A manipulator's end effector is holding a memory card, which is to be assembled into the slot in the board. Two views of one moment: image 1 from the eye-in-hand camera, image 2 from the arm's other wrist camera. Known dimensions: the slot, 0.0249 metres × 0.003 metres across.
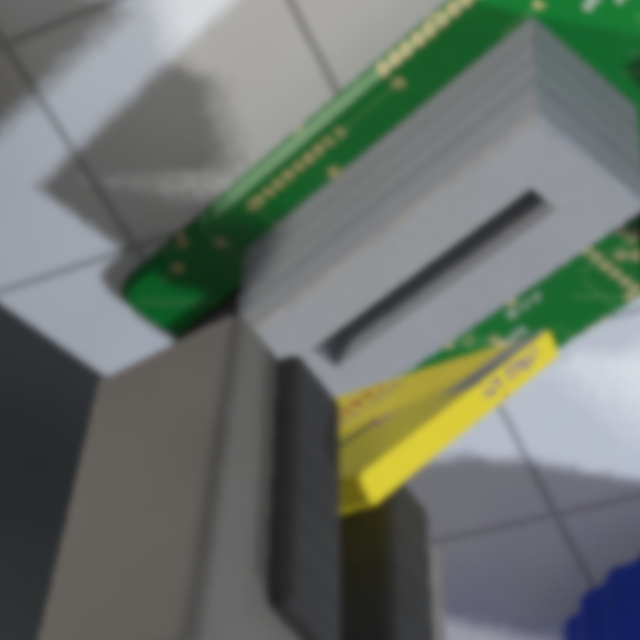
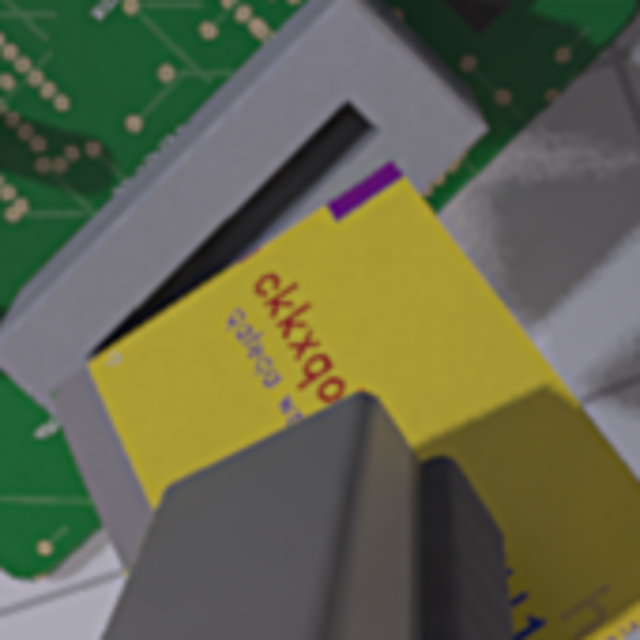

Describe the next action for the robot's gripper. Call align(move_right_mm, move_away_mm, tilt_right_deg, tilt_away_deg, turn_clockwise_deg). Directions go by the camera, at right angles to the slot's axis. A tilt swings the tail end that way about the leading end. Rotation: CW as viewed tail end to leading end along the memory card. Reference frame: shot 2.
align(-0.2, 1.3, -28, -18, -15)
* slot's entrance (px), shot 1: (428, 282)
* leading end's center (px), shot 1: (418, 384)
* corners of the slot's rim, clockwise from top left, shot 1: (311, 349), (531, 187), (557, 209), (336, 367)
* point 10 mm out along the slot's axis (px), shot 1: (425, 364)
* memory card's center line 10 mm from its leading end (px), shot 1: (363, 424)
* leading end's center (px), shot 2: (225, 284)
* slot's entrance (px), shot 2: (228, 248)
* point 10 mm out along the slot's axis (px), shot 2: (217, 298)
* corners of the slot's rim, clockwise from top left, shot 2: (83, 357), (347, 98), (381, 131), (116, 387)
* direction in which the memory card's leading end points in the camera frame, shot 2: [-0.42, -0.50, 0.76]
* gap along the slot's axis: 11.0 mm
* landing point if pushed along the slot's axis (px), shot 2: (236, 230)
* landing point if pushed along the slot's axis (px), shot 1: (421, 293)
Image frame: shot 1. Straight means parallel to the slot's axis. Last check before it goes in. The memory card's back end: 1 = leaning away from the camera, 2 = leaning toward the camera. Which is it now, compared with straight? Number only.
2
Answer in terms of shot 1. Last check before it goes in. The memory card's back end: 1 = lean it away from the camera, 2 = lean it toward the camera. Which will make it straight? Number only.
1
